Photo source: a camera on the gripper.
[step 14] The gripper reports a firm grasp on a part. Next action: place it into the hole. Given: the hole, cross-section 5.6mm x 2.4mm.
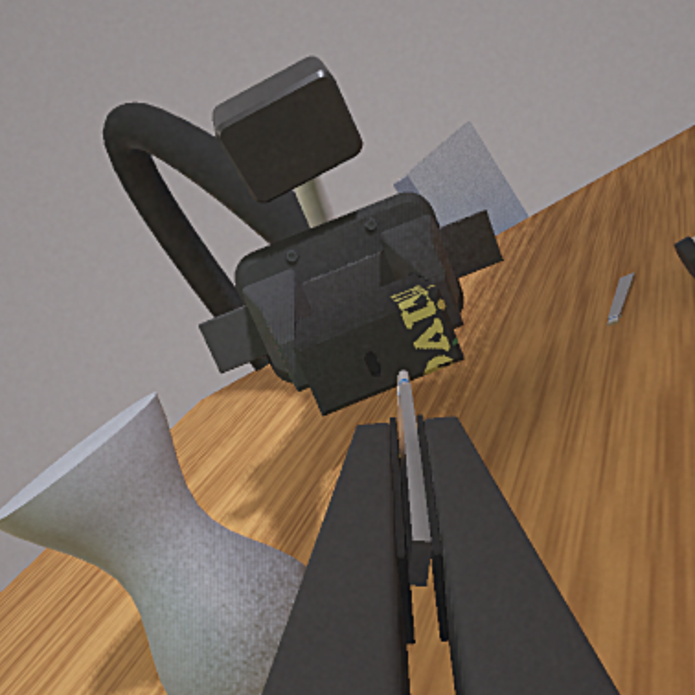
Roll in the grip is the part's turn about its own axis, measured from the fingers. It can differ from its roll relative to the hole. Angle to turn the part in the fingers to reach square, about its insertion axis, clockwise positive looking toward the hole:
-9°
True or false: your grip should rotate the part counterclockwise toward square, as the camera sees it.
True
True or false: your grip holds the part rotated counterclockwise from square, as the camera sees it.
False
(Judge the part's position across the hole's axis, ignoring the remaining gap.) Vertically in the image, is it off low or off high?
High
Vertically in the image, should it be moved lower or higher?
Lower
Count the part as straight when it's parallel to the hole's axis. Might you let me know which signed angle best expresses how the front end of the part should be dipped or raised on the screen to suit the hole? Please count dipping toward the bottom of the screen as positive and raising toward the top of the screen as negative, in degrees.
+16°
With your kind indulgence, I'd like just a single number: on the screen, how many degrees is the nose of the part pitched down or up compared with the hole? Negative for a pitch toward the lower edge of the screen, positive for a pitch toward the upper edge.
+16°
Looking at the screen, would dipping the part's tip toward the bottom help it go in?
Yes
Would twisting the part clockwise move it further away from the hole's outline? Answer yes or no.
Yes
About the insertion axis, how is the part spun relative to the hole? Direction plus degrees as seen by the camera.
CW 24°
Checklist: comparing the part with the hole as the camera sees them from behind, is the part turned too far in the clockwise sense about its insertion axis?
Yes
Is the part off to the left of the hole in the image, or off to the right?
It's off to the right.
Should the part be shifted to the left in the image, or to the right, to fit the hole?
It should be shifted to the left.
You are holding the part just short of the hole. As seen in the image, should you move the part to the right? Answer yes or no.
No
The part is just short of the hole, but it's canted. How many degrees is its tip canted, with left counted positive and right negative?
-4°
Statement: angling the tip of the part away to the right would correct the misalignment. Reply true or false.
false
